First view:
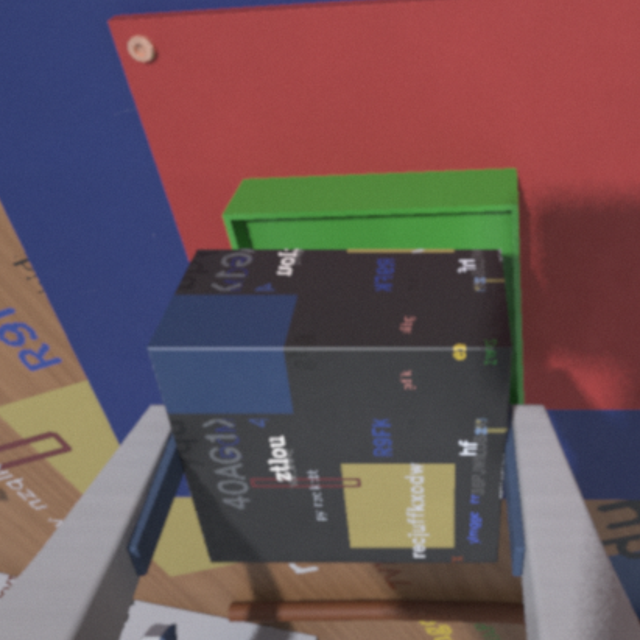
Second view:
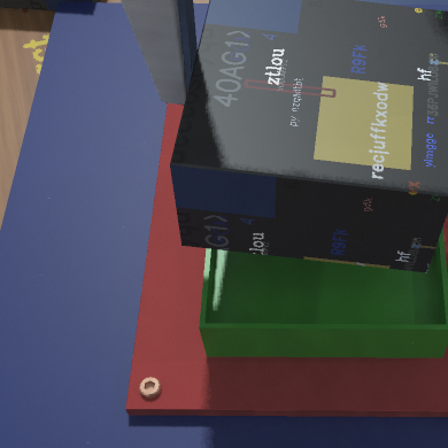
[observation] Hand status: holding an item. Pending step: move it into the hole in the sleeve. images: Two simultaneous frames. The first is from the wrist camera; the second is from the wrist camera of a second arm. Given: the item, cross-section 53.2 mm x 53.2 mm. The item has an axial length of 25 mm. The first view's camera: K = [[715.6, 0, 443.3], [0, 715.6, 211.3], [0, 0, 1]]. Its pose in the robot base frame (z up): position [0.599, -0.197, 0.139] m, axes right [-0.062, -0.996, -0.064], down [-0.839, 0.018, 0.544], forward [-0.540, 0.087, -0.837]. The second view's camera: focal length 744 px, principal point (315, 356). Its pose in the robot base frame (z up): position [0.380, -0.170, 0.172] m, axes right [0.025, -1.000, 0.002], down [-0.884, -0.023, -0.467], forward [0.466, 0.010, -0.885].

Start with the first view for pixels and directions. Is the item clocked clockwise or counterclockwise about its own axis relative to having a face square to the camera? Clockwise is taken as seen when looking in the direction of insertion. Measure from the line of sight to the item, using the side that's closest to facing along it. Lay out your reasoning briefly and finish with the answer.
Across its leading end, its midline runs from (222, 360) to (495, 360)
Square to the camera, that would run from (220, 343) to (492, 376)
So it's rolled about 10° counterclockwise
So: Counterclockwise
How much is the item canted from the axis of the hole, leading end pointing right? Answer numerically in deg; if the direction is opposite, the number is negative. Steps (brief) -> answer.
Leading end at (358, 360)
20 mm back along its center line: (346, 442)
If it were straight, that would be at (339, 443)
The difference has a component of 6.9 px right
At about 5.85 px/mm, that's 6.9 / 5.85 = 1.2 mm
Its tail end leans asin(1.2 / 20) = 3° that way, so its leading end points left
So: -3
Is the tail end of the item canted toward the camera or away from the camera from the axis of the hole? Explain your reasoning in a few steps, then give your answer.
Leading end at (358, 360)
20 mm back along its center line: (346, 442)
If it were straight, that would be at (339, 443)
The difference has a component of 2.3 px toward the camera
At about 3.79 px/mm, that's 2.3 / 3.79 = 0.6 mm
Its tail end leans asin(0.6 / 20) = 2° that way, so its leading end points away from the camera
So: Toward
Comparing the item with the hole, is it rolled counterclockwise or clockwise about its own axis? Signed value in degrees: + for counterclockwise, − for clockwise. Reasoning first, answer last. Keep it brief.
Across its leading end, its midline runs from (222, 360) to (495, 360)
Matched to the hole, that would run from (224, 368) to (494, 351)
So it's rolled about 5° clockwise
So: -5
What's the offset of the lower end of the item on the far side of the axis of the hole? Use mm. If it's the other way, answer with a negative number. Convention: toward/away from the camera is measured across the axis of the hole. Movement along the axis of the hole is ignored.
-3.8
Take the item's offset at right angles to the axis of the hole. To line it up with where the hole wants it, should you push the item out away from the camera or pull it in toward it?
Push out
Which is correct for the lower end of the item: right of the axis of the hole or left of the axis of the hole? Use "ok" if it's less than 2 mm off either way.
Left
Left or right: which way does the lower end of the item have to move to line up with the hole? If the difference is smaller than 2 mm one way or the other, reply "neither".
Right
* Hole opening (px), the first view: (385, 323)
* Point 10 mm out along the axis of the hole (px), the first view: (379, 356)
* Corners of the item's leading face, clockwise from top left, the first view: (197, 248), (500, 248), (490, 451), (242, 451)
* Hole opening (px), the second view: (325, 226)
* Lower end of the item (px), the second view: (315, 167)
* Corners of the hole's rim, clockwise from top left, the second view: (220, 141), (430, 143), (446, 324), (204, 323)
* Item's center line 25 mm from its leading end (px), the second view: (323, 82)
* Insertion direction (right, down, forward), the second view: [0.00, 0.47, 0.88]
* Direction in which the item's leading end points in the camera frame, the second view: [-0.07, 0.48, 0.88]
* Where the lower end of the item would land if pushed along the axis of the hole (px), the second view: (315, 211)
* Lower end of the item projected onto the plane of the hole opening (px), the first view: (370, 306)
